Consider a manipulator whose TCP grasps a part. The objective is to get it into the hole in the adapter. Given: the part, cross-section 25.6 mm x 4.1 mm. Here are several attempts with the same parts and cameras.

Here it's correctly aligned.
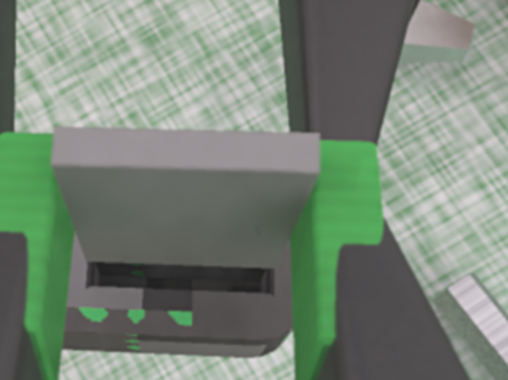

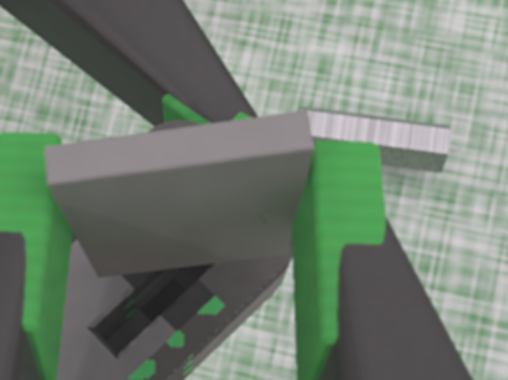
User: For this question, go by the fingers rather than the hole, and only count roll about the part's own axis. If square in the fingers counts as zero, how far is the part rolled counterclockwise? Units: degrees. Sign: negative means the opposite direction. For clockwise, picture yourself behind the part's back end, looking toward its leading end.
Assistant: +9
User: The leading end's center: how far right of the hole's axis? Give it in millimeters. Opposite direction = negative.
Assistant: +2.2
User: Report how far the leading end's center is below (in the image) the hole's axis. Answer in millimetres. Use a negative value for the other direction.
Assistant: -2.1
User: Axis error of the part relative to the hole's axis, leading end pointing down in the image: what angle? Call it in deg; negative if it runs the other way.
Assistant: 0
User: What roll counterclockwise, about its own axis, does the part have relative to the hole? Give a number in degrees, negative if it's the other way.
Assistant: -37
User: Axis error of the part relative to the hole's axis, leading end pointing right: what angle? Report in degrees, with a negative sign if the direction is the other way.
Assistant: +2
